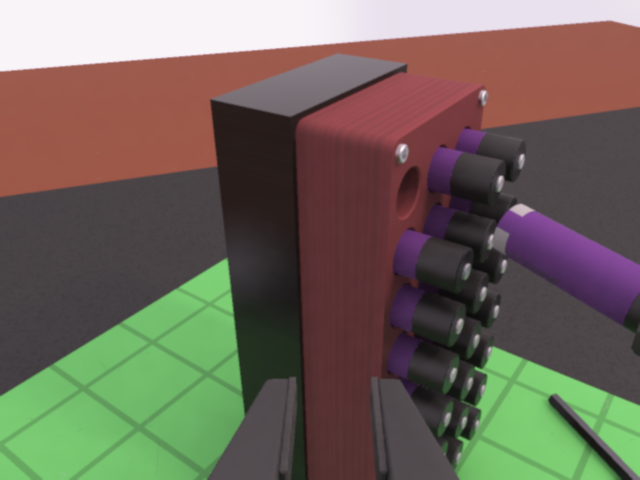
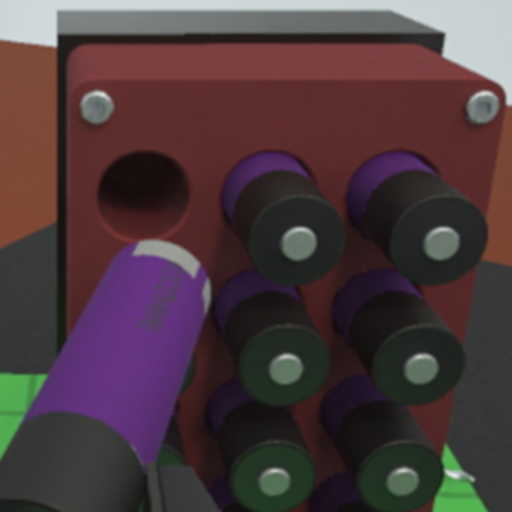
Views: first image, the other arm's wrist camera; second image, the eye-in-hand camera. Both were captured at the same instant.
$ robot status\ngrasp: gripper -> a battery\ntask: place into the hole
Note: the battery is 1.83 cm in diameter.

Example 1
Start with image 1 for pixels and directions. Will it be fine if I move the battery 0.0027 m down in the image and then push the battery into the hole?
No. That move goes the wrong way. Tilt the battery's tail end 13 degrees up in the image and 14 degrees away from the camera, pivoting on its leading end. Move the battery 0.0027 m up in the image. Then guide it straight in.
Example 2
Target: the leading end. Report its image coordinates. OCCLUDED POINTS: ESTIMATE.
[508, 227]
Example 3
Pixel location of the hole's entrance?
[409, 193]
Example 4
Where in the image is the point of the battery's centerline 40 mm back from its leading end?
[614, 286]
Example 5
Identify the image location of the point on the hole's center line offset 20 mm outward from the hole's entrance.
[458, 206]
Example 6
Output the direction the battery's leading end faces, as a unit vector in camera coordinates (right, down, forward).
[-0.62, -0.46, 0.63]
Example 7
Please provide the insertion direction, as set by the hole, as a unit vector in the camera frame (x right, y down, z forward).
[-0.84, -0.27, 0.48]
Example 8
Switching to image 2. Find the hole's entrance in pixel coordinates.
[143, 197]
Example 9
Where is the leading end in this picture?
[158, 287]
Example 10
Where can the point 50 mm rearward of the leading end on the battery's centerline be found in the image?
[73, 475]
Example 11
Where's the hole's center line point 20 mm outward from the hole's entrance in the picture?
[152, 232]
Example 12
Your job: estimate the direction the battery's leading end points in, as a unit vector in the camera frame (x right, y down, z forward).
[0.30, -0.43, 0.85]
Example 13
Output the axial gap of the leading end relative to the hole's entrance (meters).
0.0394 m
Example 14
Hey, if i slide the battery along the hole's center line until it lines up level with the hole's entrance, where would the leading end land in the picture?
[139, 209]
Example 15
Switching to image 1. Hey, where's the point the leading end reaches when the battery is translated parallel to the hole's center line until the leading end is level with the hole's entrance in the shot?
[407, 199]
